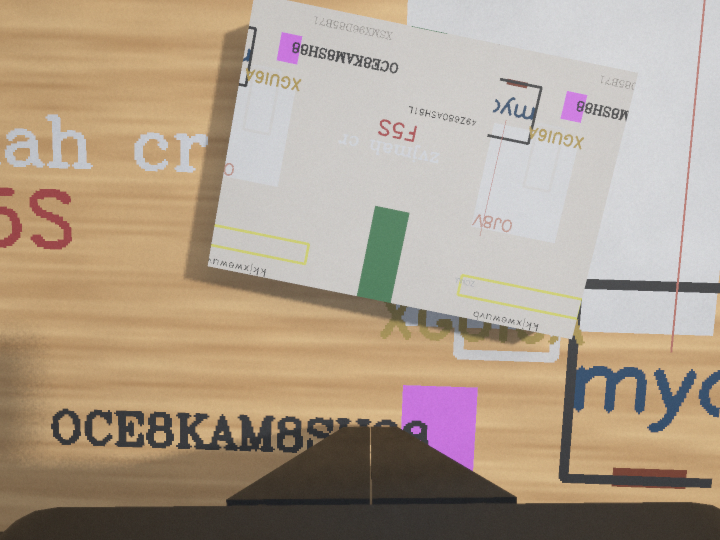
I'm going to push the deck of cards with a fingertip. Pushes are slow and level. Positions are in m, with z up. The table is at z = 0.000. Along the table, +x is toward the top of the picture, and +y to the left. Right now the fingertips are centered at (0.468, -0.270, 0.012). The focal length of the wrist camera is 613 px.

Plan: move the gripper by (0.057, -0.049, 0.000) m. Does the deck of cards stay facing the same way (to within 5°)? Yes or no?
No
